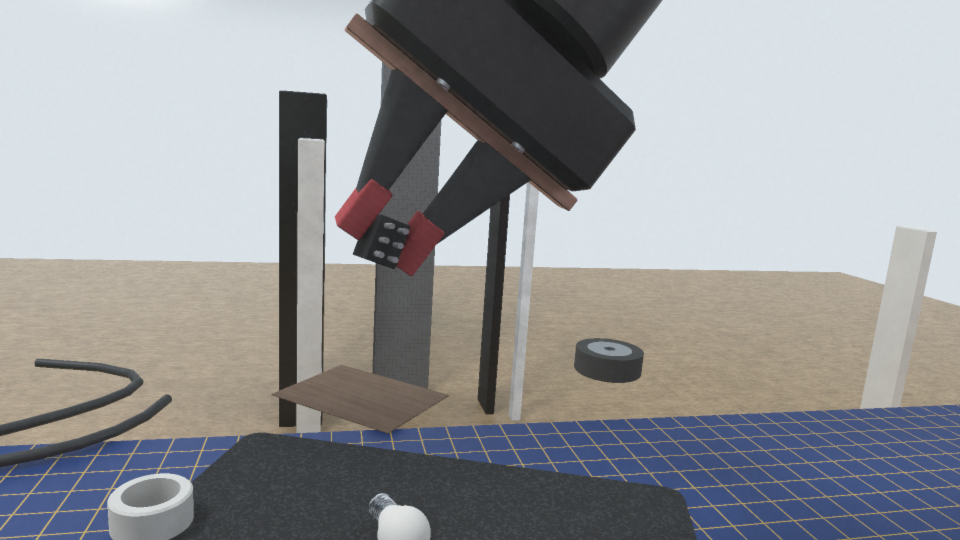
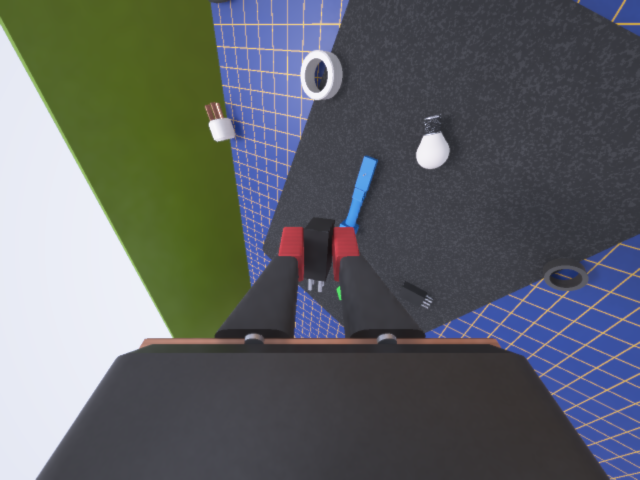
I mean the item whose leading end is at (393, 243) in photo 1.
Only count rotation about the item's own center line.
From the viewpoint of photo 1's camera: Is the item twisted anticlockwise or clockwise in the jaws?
Anticlockwise
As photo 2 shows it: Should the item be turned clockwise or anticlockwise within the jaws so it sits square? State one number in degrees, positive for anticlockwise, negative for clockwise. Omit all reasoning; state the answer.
14
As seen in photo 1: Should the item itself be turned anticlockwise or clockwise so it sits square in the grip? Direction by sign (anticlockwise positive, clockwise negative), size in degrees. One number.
-14
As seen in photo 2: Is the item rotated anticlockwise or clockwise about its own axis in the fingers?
Clockwise
